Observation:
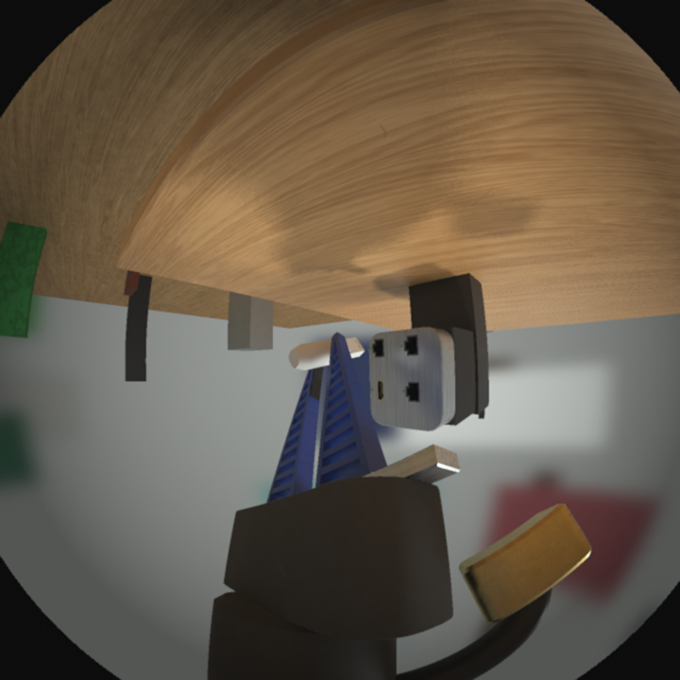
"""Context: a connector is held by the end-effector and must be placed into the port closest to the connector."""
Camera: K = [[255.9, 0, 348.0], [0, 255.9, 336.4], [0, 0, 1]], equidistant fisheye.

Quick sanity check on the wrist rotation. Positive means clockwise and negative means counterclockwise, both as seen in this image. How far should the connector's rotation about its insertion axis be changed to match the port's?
33°
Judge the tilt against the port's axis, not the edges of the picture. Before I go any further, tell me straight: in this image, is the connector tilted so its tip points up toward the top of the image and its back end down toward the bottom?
Yes
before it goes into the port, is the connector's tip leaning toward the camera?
yes
